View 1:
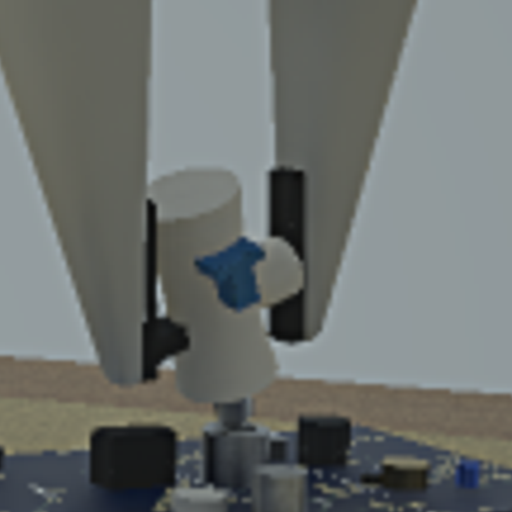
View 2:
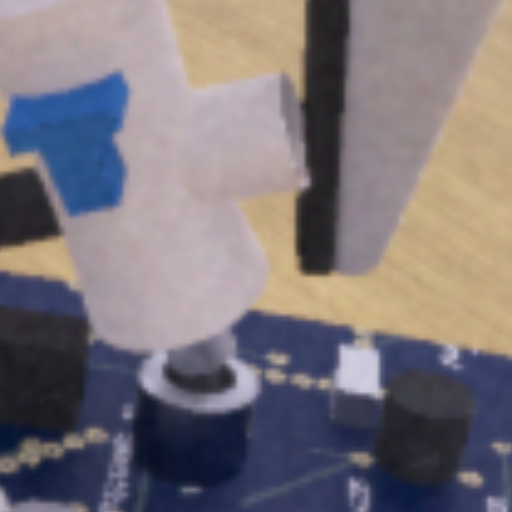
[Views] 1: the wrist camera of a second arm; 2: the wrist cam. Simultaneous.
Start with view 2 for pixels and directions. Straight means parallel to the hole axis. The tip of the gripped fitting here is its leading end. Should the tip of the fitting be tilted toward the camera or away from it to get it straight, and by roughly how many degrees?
Toward the camera, 11°
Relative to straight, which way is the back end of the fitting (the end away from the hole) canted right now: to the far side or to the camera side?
Camera side
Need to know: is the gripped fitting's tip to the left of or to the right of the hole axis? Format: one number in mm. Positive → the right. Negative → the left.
0
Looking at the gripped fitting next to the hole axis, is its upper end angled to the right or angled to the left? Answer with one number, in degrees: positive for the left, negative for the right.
24
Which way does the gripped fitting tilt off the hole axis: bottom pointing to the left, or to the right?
right
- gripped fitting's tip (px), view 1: (235, 414)
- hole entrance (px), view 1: (236, 427)
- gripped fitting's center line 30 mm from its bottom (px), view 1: (194, 231)
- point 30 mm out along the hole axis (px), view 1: (245, 217)
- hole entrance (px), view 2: (199, 374)
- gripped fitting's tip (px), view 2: (202, 353)
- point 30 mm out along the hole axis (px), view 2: (255, 21)
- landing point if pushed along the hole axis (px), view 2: (199, 373)
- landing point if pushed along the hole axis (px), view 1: (235, 426)
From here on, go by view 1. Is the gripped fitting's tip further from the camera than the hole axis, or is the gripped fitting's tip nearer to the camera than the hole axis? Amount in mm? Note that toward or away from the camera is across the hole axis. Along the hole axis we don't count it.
0 mm
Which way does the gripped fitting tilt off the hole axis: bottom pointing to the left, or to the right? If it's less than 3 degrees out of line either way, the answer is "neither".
right
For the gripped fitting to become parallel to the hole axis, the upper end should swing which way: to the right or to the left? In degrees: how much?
right, 12 degrees
